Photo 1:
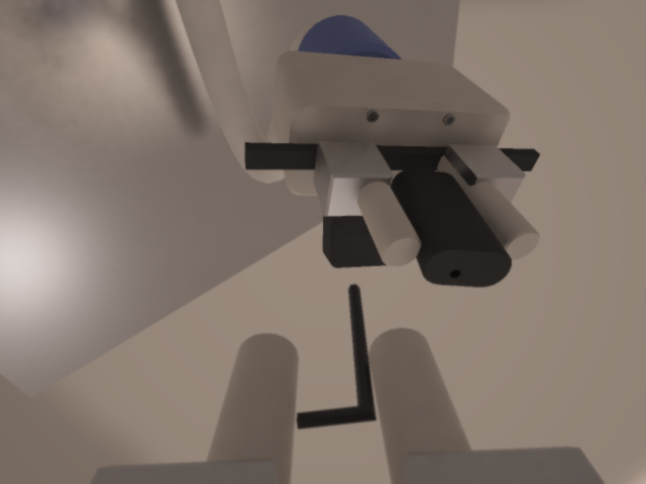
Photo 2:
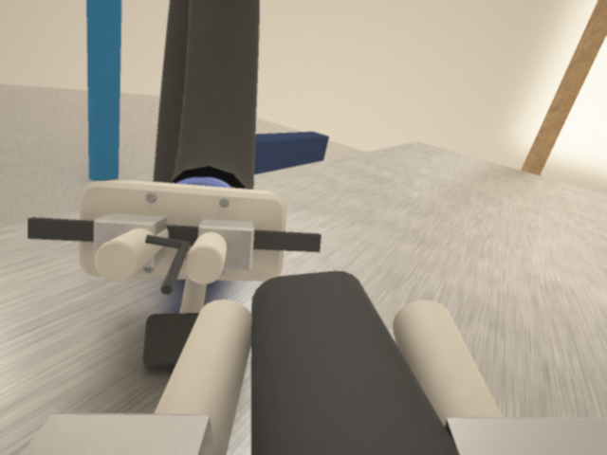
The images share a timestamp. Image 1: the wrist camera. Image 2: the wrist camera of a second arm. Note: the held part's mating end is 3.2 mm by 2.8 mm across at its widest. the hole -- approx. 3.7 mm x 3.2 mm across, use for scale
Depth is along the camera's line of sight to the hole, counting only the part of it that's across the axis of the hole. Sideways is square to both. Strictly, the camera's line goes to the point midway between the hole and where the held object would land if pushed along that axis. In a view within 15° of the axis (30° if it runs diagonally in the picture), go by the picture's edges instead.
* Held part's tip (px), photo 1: (353, 287)
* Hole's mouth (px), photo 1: (455, 273)
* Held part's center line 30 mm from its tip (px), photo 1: (363, 379)
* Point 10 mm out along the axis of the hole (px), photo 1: (466, 296)
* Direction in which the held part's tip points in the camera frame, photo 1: [-0.01, -0.51, 0.86]
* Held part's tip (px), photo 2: (166, 289)
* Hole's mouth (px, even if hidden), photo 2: (295, 293)
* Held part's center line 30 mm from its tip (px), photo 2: (181, 252)
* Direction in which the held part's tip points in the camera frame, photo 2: [0.19, 0.25, -0.95]
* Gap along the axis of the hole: 11 mm
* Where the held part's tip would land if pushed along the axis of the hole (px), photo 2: (156, 312)
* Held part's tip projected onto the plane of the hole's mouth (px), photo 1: (350, 263)
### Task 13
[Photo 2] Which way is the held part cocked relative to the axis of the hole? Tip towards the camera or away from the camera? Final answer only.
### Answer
Towards
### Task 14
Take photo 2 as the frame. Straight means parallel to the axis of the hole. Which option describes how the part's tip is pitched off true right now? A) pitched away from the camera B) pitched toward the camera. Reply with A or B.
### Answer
B
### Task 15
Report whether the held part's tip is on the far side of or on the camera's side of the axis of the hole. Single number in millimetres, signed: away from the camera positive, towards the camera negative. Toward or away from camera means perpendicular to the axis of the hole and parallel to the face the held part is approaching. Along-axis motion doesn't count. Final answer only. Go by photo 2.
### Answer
+8
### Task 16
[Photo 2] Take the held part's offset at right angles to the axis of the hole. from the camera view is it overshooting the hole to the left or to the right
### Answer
to the left
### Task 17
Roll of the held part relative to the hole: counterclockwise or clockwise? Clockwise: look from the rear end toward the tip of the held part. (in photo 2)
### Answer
Counterclockwise
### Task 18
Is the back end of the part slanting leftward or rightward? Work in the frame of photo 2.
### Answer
It slants leftward.
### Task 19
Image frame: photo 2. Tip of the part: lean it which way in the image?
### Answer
Left
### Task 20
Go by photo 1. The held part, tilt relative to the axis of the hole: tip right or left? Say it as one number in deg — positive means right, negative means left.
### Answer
+1
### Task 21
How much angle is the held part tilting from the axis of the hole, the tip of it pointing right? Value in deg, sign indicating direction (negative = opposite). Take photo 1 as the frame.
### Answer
+1
